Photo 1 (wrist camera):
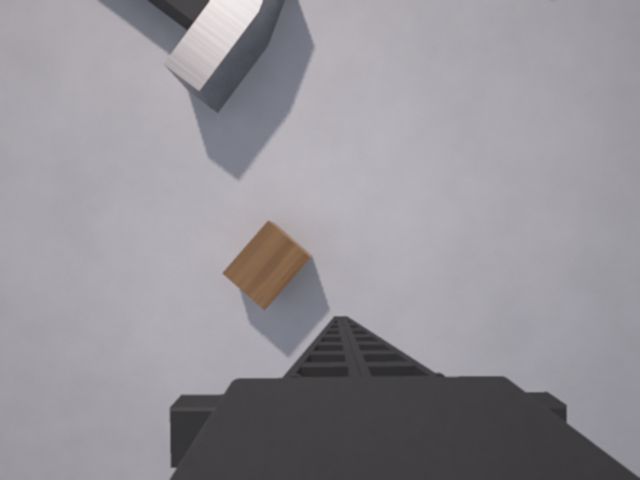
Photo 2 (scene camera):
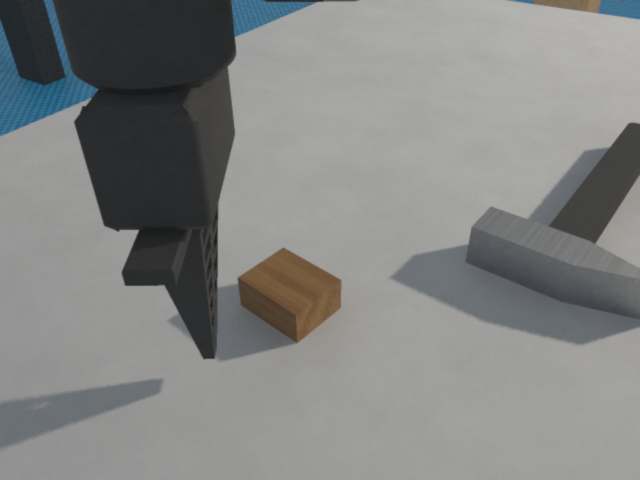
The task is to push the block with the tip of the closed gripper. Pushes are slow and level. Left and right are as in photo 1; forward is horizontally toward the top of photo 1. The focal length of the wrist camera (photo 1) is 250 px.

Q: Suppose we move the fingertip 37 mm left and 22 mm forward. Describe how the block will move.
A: It slides, and turns clockwise by about 15° (seen from above).
